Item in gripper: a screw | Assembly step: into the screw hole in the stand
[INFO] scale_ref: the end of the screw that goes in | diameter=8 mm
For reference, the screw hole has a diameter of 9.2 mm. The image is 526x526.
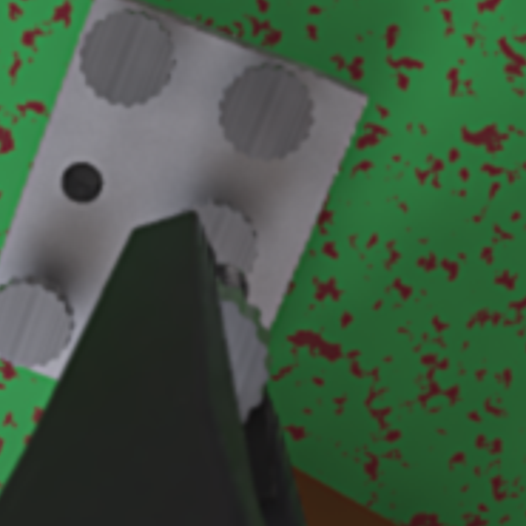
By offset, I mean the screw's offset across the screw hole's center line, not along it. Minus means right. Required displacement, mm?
29.0 mm

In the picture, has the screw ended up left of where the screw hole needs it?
No
